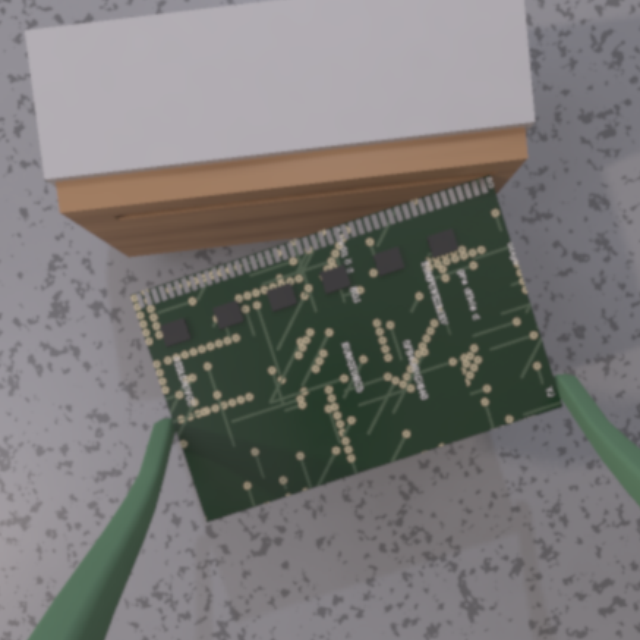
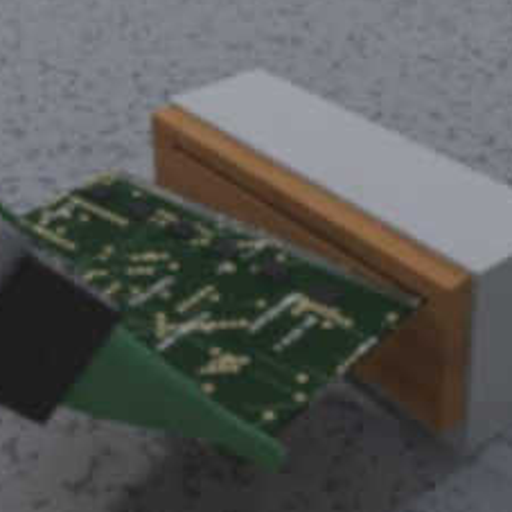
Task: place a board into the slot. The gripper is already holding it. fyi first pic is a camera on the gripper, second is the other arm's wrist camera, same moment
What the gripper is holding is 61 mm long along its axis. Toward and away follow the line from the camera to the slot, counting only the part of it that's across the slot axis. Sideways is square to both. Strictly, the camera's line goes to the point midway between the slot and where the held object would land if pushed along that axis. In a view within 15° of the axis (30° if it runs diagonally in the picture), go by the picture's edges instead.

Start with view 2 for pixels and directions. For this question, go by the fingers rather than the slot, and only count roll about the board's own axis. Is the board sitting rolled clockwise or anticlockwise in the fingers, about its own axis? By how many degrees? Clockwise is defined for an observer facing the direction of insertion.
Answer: 0°
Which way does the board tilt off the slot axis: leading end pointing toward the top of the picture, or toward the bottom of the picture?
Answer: up
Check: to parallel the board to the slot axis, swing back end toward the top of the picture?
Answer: yes
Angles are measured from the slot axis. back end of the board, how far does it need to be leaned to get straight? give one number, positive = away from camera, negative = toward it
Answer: +10°
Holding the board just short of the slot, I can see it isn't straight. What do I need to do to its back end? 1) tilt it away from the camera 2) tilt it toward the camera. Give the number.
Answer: 1
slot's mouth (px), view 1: (304, 196)
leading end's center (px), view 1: (308, 235)
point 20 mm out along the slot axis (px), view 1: (313, 276)
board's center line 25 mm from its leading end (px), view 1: (339, 331)
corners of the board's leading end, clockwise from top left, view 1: (139, 291), (480, 177), (478, 180), (141, 293)
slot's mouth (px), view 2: (282, 214)
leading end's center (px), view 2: (251, 228)
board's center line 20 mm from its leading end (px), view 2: (196, 264)
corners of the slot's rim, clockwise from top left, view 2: (177, 146), (420, 296), (419, 303), (177, 152)
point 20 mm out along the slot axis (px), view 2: (218, 243)
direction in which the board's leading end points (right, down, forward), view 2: [0.65, -0.27, 0.71]
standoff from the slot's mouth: 9.8 mm
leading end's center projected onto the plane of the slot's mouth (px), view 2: (282, 214)
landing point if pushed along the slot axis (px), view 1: (304, 196)
